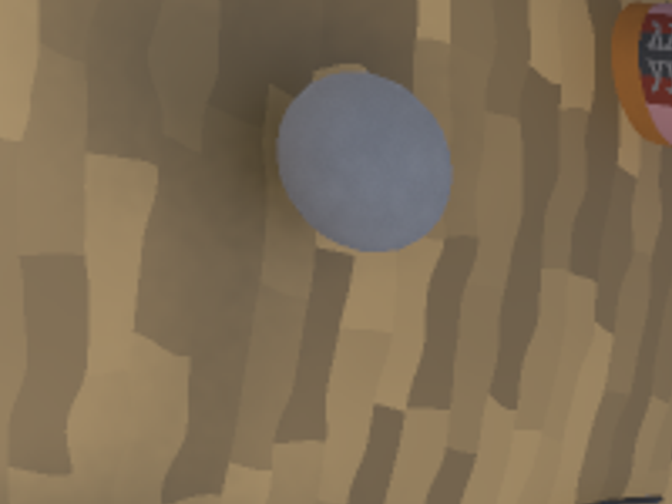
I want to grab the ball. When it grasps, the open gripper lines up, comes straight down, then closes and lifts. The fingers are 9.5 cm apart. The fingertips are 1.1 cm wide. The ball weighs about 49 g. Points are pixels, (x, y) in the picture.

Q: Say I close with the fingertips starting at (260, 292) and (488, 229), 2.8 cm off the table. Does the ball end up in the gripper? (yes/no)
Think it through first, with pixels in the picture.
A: Way in: clear.
The fingers overlap it by 1.2 cm from their tips.
They only catch its edge, so the first finger pushes it aside.
Answer: no
